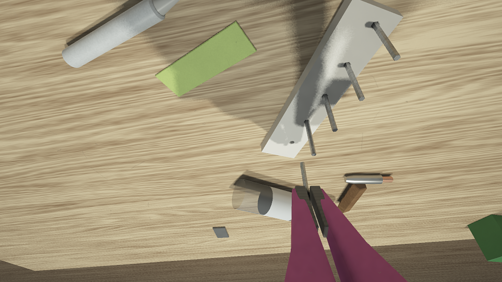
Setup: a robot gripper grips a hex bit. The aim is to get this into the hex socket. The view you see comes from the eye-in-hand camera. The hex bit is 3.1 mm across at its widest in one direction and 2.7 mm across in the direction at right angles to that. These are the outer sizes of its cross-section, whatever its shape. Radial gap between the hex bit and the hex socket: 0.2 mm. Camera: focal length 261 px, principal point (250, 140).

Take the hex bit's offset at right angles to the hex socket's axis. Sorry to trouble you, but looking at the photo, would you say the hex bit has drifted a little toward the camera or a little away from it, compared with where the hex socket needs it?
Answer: toward
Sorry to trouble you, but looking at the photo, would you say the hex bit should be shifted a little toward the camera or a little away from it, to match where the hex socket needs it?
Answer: away
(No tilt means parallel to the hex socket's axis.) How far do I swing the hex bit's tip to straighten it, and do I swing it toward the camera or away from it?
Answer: 16°, away from the camera
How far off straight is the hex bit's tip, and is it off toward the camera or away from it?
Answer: 16°, toward the camera
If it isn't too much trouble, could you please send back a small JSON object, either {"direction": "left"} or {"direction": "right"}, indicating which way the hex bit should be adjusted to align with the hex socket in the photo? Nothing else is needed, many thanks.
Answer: {"direction": "left"}
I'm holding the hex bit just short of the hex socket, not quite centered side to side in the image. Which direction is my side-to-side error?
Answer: Rightward.
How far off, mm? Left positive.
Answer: -5 mm
